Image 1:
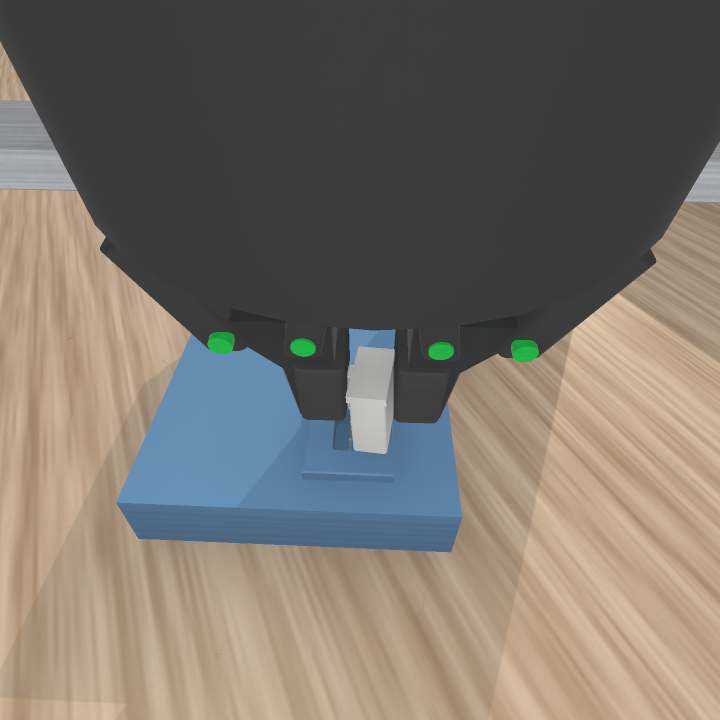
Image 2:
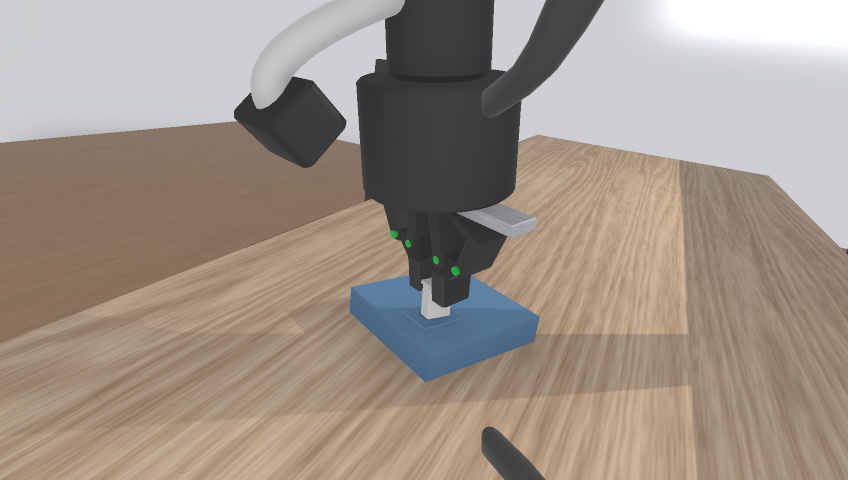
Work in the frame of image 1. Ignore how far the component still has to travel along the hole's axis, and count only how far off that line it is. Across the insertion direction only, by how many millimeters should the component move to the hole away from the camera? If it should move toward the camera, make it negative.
+3.6 mm
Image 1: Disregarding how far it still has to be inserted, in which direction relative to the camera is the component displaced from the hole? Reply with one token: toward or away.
toward
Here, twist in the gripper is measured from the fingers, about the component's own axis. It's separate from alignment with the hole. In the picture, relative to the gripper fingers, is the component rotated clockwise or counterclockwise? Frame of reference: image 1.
It's rotated clockwise.
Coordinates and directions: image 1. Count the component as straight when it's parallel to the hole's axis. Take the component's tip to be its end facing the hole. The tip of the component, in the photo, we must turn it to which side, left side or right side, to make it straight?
left
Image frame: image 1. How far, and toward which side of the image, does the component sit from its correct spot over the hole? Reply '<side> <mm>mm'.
right 6.3mm
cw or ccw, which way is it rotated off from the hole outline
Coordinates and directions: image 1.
cw
